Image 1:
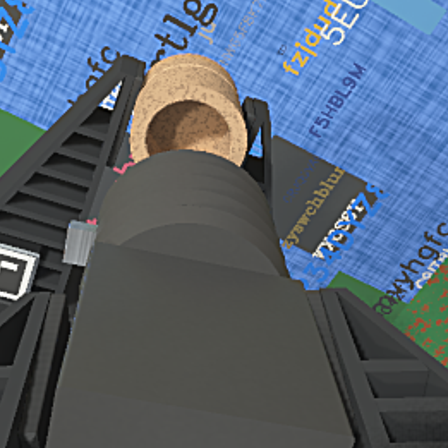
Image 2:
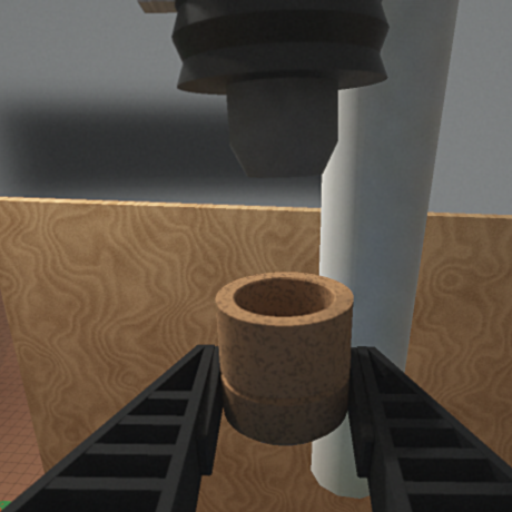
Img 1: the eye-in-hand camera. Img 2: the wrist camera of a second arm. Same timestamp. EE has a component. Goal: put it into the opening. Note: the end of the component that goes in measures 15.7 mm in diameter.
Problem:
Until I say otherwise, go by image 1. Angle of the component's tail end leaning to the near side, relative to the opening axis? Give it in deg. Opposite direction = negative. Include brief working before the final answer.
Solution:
Tip at (184, 205)
50 mm back along its center line: (187, 365)
If it were straight, that would be at (187, 395)
The difference has a component of 29.2 px to the near side
At about 6.54 px/mm, that's 29.2 / 6.54 = 4.5 mm
Its tail end leans asin(4.5 / 50) = 5° that way, so its tip points to the far side
=> 5
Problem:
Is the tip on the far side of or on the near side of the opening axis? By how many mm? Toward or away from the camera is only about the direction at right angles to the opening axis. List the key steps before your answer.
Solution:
Image 1: tip at (184, 205), opening at (188, 142)
Image 2: tip at (285, 174), opening at (284, 295)
Let g be the gap along the axis, d the offset away from image 1's camera, and s the offset to the right in image 1
s ≈ -1.1 mm
In image 1 it looks 11.4 mm out along the axis: 0.38 g + 0.93 d + 0.01 s = 11.4
In image 2 it looks 17.9 mm out along the axis: 0.92 g - 0.36 d + 0.13 s = 17.9
Solving: g = 21.0 mm, d = 3.7 mm
=> far side, 3.7 mm
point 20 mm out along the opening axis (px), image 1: (189, 184)
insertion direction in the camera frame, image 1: [-0.01, -0.47, 0.88]
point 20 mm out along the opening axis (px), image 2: (283, 177)
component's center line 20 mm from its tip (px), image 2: (279, 21)
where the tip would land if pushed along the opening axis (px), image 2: (286, 304)
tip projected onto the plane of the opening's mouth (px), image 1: (183, 159)
